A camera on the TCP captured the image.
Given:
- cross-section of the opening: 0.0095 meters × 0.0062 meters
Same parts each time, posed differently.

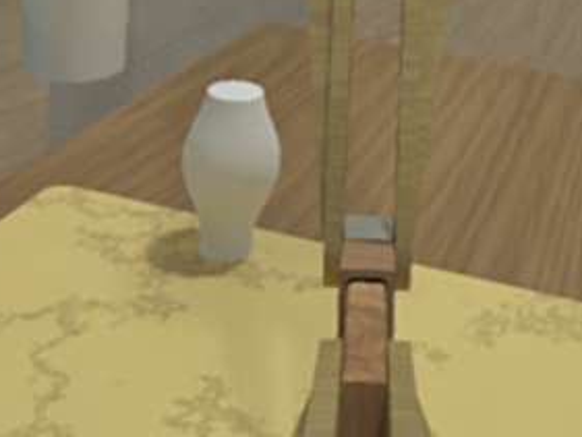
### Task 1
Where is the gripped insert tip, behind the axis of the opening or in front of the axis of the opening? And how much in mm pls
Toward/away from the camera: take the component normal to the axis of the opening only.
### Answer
0.0 mm
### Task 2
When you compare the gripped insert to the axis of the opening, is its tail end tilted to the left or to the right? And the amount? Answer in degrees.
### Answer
0°
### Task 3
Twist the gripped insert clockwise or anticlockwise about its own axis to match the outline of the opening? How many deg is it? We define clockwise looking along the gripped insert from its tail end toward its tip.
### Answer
0°
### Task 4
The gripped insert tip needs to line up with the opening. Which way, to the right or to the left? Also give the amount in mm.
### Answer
0.0 mm
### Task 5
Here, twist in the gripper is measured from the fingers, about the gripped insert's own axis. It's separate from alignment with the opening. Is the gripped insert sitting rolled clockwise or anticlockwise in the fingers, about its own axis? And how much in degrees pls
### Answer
0°
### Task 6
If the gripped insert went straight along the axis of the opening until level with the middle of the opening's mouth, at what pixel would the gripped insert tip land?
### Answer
[366, 308]

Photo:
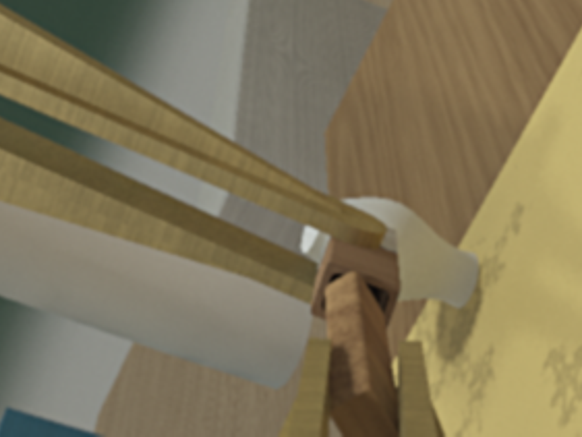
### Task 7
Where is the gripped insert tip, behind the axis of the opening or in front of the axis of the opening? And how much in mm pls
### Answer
0.2 mm in front
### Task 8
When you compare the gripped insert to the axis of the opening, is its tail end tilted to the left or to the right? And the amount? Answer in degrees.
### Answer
4° right
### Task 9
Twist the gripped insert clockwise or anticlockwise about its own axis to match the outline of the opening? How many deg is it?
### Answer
40° anticlockwise
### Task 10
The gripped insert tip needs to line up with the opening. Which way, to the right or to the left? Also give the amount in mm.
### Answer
0.1 mm right
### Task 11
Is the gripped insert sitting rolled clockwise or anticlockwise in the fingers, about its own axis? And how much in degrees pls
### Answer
32° anticlockwise
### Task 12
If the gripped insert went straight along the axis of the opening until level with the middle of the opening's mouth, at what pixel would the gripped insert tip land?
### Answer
[355, 299]

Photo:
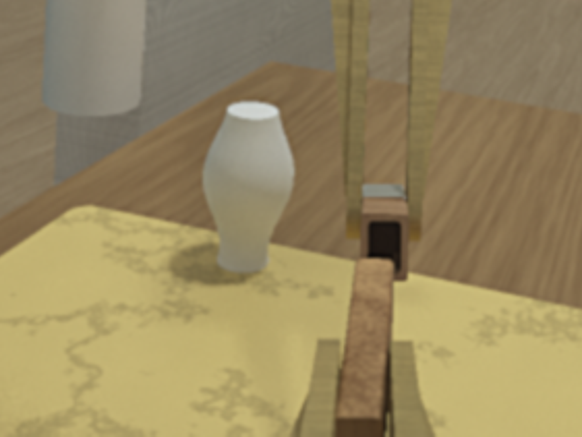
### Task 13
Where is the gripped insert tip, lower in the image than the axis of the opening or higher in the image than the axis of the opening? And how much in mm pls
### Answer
1.5 mm higher
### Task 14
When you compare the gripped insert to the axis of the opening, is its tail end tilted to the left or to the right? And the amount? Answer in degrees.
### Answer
3° left
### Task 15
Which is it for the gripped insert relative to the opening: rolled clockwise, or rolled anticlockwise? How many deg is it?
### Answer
1° anticlockwise
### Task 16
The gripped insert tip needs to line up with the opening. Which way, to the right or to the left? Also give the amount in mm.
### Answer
1.8 mm right
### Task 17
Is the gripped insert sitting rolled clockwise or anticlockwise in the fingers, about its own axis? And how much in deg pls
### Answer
2° anticlockwise
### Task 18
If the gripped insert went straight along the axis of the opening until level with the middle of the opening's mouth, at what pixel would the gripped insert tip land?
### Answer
[374, 239]

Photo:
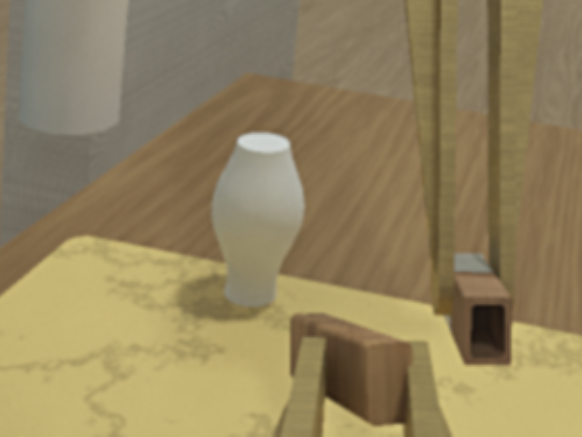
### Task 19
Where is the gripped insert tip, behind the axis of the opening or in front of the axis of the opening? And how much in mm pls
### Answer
16.5 mm in front
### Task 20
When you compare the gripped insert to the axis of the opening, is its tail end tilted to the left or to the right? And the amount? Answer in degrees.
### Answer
19° right
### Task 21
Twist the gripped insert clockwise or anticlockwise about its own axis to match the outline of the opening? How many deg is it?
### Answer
0°
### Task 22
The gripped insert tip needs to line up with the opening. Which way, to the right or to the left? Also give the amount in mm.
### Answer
28.5 mm right
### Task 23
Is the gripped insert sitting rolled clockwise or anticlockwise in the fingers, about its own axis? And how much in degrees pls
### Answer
3° anticlockwise
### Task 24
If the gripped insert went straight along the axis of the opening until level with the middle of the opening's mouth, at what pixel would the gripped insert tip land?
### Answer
[308, 290]

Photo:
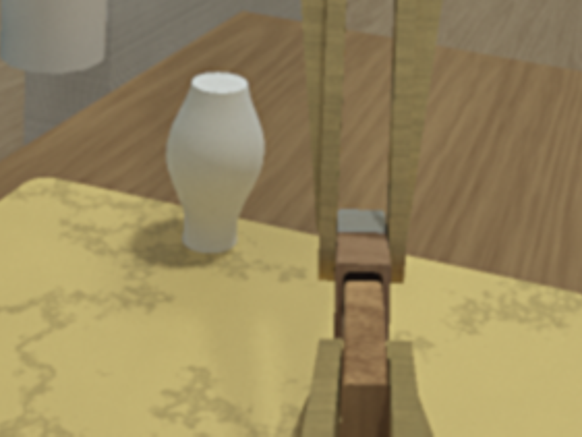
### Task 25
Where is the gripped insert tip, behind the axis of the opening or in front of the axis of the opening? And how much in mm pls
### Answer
0.0 mm
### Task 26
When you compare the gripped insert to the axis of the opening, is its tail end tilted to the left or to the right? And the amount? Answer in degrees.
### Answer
0°
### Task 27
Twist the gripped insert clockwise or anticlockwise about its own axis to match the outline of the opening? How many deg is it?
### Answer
0°
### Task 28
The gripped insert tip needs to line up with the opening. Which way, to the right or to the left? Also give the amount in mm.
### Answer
0.0 mm
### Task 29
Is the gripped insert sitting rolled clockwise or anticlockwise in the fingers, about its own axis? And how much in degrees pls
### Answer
0°
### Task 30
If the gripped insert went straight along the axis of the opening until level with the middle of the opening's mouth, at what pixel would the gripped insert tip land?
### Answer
[362, 302]

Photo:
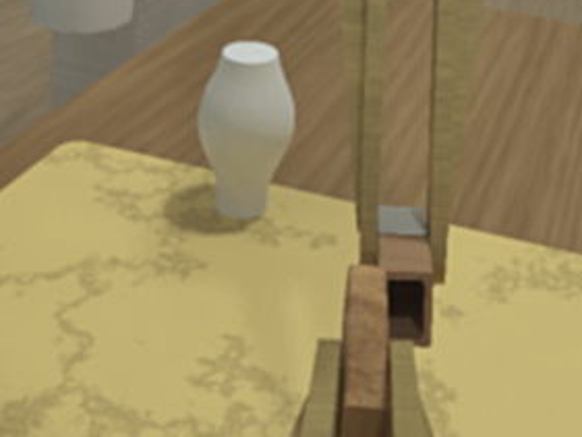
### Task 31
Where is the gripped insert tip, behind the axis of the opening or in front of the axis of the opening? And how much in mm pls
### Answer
4.5 mm in front
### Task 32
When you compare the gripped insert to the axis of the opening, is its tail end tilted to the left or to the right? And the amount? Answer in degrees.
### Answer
0°
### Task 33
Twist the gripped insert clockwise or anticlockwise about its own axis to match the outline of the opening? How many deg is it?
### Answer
5° anticlockwise
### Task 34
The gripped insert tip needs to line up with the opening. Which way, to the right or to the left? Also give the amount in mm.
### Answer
6.1 mm right
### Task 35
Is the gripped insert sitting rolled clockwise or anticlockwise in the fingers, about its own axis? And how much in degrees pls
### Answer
5° clockwise
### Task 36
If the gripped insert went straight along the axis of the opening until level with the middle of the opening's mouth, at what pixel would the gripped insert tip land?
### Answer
[364, 282]

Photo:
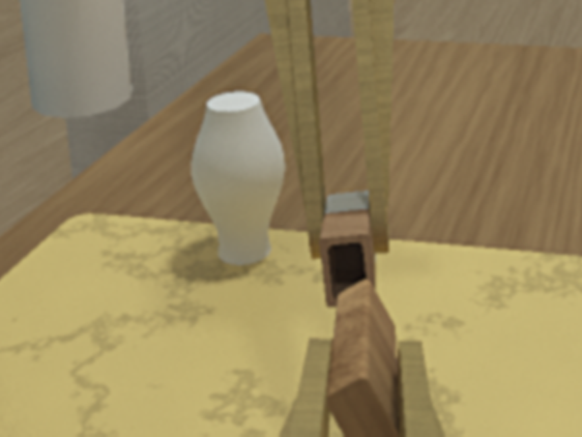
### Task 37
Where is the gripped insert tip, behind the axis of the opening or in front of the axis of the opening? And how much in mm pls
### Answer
0.5 mm in front
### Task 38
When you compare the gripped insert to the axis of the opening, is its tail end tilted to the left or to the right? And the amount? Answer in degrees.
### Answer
0°
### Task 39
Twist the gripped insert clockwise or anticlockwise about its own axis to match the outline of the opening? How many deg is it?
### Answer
23° clockwise
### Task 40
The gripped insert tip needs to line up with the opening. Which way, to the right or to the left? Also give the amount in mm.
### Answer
3.4 mm left
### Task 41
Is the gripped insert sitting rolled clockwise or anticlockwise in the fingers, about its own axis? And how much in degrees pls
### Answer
31° anticlockwise
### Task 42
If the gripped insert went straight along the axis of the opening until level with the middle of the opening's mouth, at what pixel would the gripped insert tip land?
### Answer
[367, 269]

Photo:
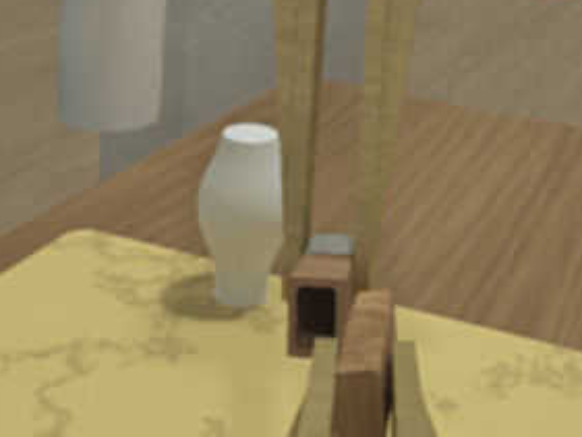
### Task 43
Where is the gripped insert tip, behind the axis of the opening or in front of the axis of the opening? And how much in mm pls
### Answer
2.9 mm in front
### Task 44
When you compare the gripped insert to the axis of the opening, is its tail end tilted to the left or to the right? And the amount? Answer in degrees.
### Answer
0°
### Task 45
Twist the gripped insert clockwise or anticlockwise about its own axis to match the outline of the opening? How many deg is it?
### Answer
7° clockwise
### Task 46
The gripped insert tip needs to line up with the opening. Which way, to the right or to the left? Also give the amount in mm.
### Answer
8.9 mm left
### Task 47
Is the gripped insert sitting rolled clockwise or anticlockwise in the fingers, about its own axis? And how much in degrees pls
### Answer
7° anticlockwise
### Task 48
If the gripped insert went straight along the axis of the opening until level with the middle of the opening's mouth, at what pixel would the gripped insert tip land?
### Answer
[377, 318]
